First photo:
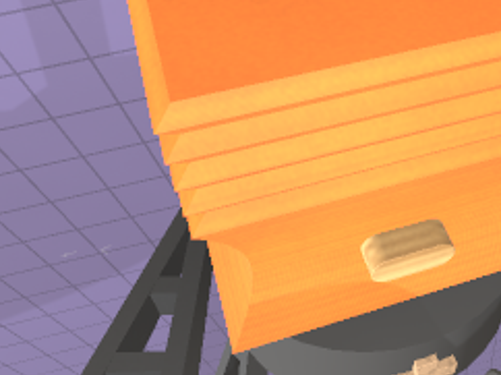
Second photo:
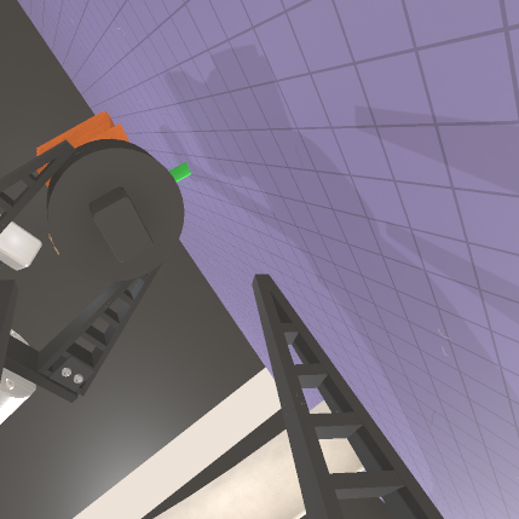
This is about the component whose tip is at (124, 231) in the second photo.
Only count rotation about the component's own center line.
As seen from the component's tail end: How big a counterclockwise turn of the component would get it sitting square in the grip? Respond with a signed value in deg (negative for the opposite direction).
-17.6
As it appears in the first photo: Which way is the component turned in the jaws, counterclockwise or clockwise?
counterclockwise
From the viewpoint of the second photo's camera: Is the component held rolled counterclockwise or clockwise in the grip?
clockwise
